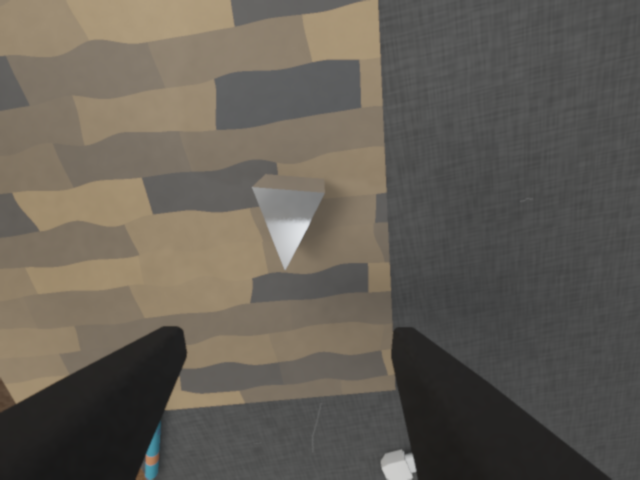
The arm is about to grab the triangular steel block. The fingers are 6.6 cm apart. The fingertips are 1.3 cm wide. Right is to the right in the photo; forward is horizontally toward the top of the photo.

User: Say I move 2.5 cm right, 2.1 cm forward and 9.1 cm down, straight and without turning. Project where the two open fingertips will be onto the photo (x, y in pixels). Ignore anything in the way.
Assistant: (288, 205) and (405, 206)

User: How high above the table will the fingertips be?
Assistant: 1.4 cm

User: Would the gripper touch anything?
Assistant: Yes

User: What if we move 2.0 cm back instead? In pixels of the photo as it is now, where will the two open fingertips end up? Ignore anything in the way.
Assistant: (194, 389) and (387, 390)

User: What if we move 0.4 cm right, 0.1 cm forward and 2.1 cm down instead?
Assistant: (218, 304) and (391, 305)
